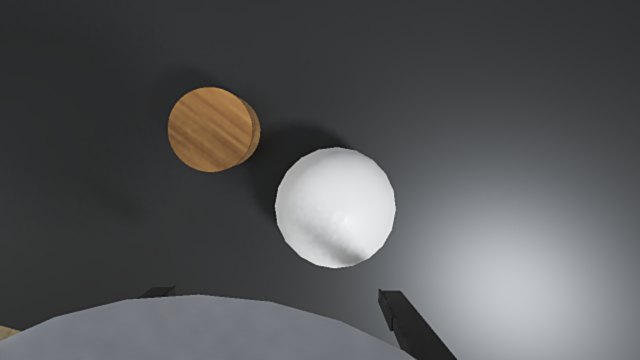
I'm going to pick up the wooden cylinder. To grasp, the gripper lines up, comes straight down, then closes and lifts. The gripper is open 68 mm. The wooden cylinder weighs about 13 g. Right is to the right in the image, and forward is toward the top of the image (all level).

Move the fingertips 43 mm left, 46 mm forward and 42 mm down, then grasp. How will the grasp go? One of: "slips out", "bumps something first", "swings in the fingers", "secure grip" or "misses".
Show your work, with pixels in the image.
Open fingertips: (95, 152) and (261, 155)
Their height above the table: 8 mm
Way in: clear.
The fingers overlap it by 20 mm from their tips.
They meet a corner or a slope.
That's too steep for friction to hold.
Answer: slips out

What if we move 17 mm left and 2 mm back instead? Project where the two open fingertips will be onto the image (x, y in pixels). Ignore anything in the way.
(123, 299) and (327, 302)
